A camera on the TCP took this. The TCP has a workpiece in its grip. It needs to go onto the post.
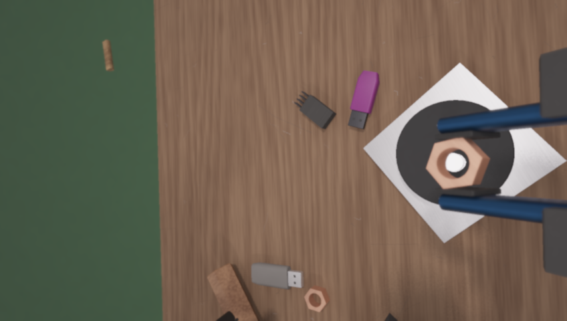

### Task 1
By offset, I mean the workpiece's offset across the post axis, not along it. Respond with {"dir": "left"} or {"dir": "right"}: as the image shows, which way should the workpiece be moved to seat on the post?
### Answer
{"dir": "left"}
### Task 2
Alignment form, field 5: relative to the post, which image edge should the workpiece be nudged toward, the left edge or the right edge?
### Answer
Left edge
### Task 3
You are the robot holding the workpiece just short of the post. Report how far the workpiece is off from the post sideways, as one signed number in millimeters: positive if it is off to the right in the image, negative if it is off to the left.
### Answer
+6 mm
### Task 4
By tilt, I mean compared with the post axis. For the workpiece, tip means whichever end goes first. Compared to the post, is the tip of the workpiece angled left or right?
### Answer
Right.
